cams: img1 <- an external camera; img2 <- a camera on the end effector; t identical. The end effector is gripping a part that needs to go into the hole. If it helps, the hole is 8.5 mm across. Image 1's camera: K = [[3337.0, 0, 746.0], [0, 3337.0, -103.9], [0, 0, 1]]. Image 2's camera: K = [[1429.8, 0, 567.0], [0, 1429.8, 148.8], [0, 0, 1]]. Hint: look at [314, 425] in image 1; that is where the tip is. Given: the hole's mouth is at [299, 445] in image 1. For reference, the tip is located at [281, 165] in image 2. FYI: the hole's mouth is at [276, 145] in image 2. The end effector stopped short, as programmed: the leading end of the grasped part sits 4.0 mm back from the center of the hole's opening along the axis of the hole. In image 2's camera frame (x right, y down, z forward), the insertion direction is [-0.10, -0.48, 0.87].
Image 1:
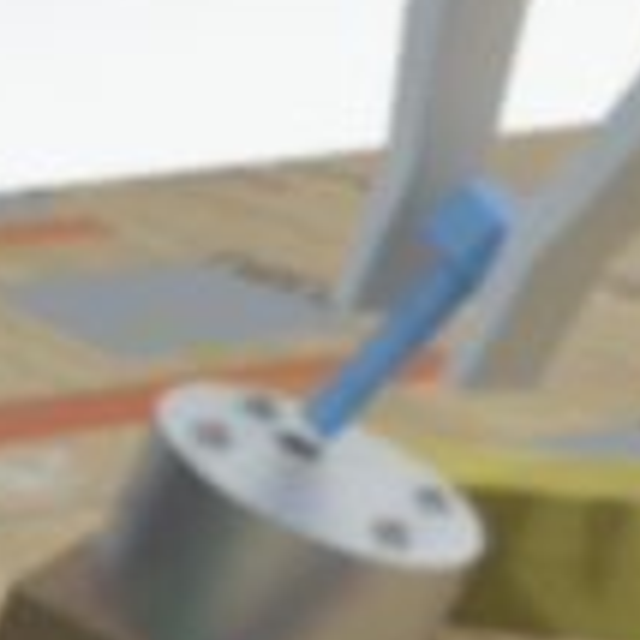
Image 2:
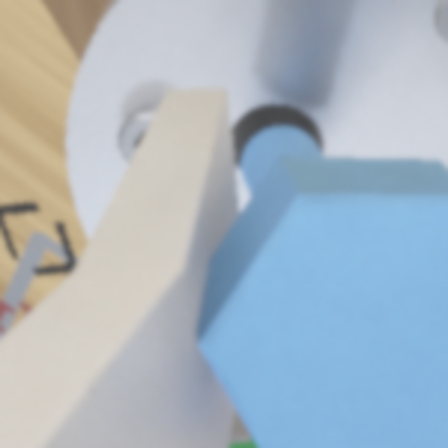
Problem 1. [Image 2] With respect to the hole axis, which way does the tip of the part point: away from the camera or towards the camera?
away
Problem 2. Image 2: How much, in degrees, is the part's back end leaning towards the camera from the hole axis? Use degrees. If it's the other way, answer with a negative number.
17
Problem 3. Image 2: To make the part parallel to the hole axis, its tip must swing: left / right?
right
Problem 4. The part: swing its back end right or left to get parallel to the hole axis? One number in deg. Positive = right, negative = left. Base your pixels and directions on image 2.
-10
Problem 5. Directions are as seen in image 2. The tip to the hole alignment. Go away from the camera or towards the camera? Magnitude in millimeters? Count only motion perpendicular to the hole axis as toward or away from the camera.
0 mm
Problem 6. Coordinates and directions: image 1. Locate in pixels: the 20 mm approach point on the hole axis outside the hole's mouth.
[354, 329]
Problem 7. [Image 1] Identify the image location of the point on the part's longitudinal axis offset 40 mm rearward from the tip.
[497, 235]
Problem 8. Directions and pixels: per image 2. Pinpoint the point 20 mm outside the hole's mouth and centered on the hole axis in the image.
[256, 268]
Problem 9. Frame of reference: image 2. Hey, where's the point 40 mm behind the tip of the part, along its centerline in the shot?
[369, 324]
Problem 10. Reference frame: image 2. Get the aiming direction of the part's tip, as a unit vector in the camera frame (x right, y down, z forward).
[-0.32, -0.24, 0.92]
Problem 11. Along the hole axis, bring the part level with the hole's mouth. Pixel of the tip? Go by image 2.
[284, 143]
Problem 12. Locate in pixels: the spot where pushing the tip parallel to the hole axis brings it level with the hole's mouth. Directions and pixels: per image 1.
[303, 448]
